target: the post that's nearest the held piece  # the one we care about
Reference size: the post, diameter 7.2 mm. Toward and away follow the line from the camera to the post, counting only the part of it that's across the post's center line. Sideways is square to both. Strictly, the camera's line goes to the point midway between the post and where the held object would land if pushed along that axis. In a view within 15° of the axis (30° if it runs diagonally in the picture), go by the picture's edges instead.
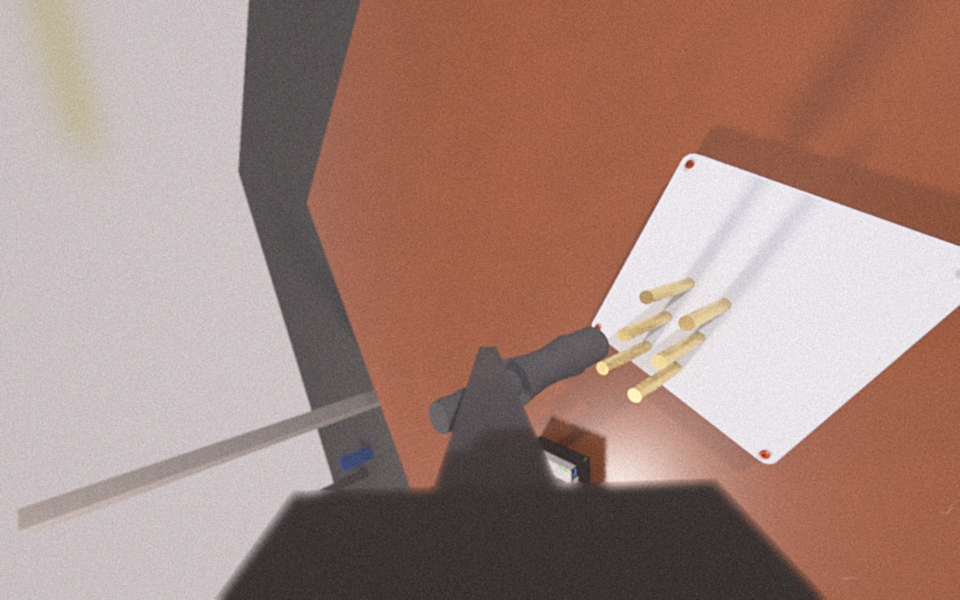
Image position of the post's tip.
[622, 335]
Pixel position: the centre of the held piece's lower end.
[592, 343]
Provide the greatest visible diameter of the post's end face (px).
14 px
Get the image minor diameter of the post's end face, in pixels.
12 px
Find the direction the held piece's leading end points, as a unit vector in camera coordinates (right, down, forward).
[0.72, -0.17, 0.68]
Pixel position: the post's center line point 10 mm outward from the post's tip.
[613, 339]
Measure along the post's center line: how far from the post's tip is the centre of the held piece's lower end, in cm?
2.32 cm
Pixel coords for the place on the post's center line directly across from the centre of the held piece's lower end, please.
[599, 345]
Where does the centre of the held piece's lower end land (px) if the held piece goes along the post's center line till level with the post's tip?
[616, 333]
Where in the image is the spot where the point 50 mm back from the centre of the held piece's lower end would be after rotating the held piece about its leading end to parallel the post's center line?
[524, 372]
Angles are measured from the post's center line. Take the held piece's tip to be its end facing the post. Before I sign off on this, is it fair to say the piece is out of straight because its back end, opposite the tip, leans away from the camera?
No
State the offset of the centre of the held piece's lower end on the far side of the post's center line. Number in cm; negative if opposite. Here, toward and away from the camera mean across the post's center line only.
+0.27
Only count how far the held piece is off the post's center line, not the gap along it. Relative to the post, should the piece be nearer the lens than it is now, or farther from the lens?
Nearer
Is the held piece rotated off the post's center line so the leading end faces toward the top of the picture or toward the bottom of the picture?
Up
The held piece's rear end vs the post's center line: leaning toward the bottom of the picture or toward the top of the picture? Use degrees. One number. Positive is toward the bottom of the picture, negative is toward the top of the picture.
+1.7
